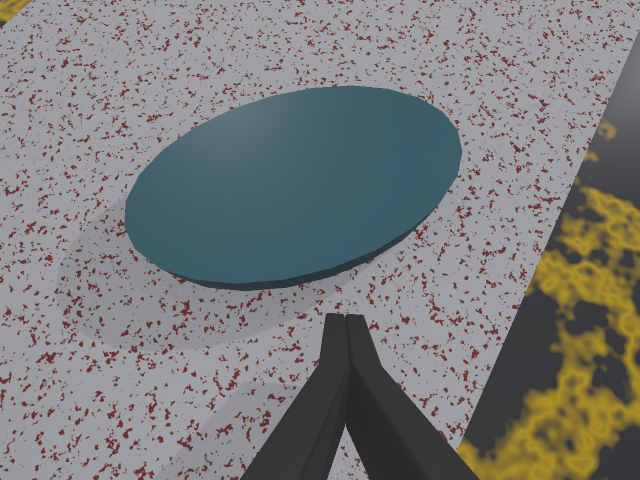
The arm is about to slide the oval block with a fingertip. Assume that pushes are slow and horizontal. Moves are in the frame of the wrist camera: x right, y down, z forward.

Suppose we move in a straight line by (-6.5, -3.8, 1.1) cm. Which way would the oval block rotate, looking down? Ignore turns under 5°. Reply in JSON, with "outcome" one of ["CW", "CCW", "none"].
{"outcome": "CW"}

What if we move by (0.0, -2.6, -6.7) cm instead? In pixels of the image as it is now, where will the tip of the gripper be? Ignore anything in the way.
(368, 299)

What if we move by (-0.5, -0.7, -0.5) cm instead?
(327, 324)

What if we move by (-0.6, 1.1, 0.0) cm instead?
(326, 372)
